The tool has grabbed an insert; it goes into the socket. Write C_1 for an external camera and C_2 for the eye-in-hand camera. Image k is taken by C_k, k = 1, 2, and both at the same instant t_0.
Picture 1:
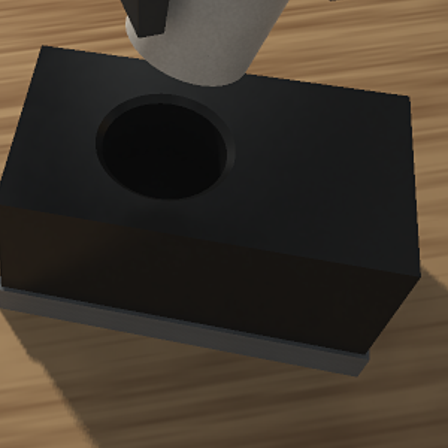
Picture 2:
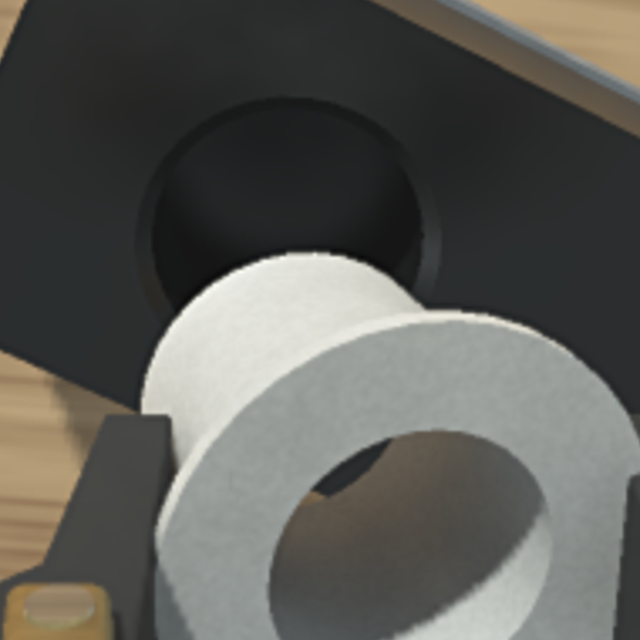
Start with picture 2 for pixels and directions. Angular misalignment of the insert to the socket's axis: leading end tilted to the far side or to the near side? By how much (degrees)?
near side, 1°
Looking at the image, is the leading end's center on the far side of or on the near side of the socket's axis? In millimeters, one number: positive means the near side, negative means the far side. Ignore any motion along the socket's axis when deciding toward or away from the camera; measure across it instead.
-2.3
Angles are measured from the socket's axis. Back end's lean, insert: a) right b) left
a
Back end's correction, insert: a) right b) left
b
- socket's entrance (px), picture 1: [164, 144]
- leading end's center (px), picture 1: [187, 39]
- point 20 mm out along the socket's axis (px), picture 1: [173, 96]
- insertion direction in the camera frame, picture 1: [0.03, 0.59, 0.81]
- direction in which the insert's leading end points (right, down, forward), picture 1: [-0.23, 0.62, 0.75]
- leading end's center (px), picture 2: [294, 401]
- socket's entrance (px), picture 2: [287, 247]
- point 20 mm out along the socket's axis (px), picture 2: [291, 302]
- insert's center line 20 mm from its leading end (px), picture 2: [360, 493]
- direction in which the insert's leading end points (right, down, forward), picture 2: [-0.27, -0.32, 0.91]
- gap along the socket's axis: 41.9 mm
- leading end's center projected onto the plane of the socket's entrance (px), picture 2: [287, 264]
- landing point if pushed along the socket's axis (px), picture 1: [167, 151]
